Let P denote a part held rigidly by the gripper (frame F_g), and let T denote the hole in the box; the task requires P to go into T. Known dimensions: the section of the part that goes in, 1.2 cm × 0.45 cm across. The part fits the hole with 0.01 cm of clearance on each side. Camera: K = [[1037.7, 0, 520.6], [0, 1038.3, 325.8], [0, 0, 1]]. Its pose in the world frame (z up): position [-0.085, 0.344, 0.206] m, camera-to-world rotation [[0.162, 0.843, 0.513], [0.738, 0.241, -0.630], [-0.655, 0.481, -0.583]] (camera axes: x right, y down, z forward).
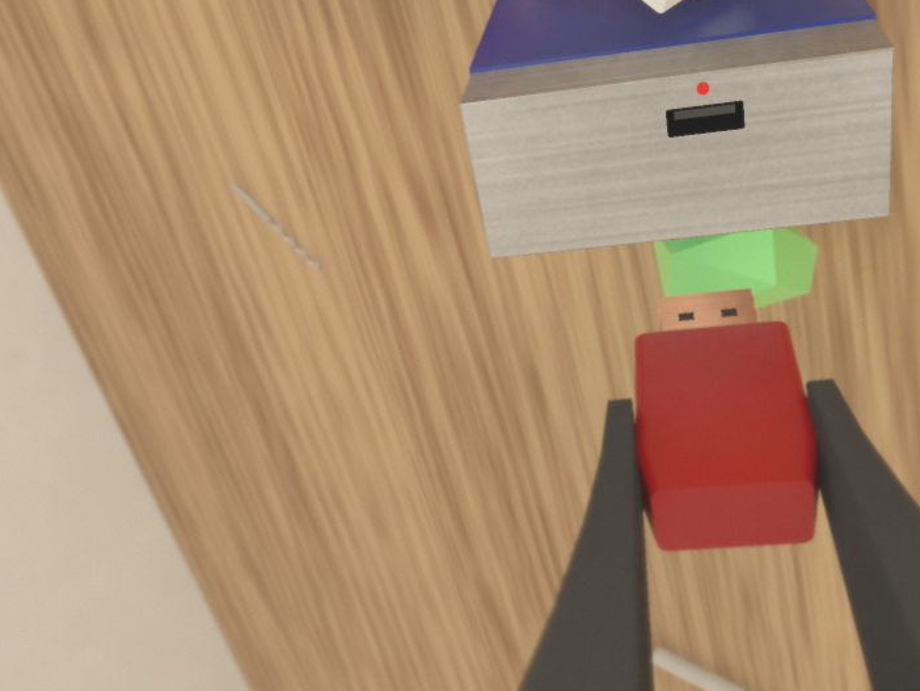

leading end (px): [705, 306]
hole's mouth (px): [705, 119]
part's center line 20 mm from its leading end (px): [717, 396]
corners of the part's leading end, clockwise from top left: [658, 296], [751, 287], [753, 316], [661, 325]
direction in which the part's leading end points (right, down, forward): [0.08, -0.53, 0.84]
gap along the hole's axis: 42.0 mm
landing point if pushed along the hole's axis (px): [689, 175]
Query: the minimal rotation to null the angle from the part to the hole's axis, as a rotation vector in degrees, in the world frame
[0, 0, 0]
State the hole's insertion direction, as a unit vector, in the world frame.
[0.00, -0.60, -0.80]
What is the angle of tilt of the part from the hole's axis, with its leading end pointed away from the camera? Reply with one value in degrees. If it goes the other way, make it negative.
0
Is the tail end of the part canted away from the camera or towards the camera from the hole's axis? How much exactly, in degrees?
0°
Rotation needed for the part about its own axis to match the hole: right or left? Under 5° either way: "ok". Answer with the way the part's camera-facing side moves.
ok
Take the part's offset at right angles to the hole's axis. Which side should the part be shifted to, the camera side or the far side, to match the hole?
The camera side, 9.1 mm.
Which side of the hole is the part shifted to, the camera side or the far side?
The far side, 9.1 mm.
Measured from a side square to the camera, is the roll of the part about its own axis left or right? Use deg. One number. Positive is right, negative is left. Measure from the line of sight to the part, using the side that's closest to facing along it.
2
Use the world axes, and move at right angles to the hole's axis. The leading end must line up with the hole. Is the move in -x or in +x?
-x
